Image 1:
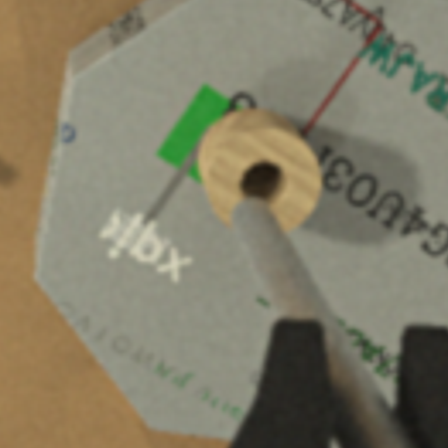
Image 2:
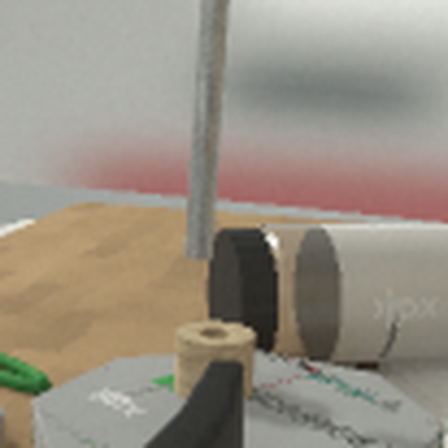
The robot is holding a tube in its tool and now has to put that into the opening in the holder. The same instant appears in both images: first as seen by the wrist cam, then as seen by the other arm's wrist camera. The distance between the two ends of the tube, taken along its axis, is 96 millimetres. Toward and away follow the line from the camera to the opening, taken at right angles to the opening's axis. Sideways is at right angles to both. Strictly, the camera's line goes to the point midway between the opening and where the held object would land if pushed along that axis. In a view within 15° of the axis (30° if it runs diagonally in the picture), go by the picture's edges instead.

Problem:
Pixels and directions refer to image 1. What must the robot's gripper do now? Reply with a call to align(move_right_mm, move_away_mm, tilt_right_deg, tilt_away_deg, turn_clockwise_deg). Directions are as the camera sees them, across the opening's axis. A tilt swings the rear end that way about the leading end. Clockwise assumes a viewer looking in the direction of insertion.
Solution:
align(4.1, 2.0, -1, 2, 0)
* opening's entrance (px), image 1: [264, 184]
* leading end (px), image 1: [251, 218]
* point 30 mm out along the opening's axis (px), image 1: [295, 243]
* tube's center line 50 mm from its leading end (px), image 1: [312, 330]
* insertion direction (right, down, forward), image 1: [-0.12, -0.33, 0.94]
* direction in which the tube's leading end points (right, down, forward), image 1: [-0.13, -0.28, 0.95]
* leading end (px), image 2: [199, 257]
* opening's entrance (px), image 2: [215, 332]
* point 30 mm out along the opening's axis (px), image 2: [220, 207]
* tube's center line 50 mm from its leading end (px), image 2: [212, 42]
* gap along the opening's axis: 17.8 mm
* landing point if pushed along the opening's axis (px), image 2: [196, 330]
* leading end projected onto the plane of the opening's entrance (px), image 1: [236, 184]
